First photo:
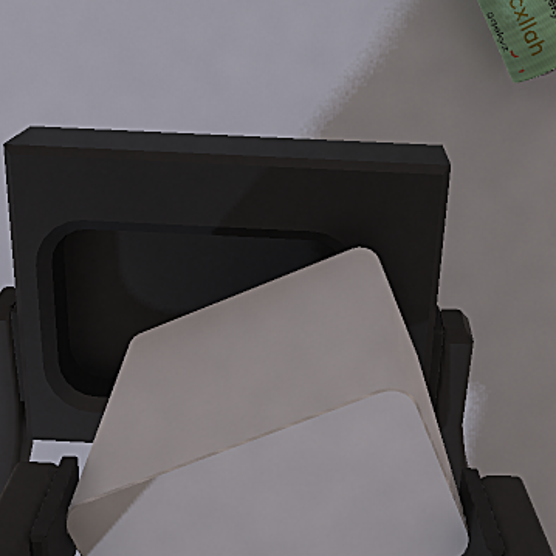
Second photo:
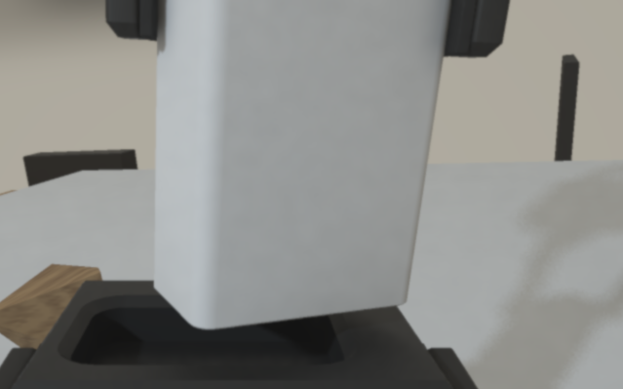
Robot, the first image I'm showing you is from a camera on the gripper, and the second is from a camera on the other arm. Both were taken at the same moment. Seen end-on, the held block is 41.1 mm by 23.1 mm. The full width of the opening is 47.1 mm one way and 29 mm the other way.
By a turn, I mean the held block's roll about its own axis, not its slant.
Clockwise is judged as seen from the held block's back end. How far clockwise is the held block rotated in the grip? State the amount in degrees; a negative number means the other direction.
-25
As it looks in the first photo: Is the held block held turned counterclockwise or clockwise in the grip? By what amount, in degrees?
25° counterclockwise
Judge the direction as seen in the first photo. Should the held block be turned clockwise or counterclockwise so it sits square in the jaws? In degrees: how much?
25° clockwise
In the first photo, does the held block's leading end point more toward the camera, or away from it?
away
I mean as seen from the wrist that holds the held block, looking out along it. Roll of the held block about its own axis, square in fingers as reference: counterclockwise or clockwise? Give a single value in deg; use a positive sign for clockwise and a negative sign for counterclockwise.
-25
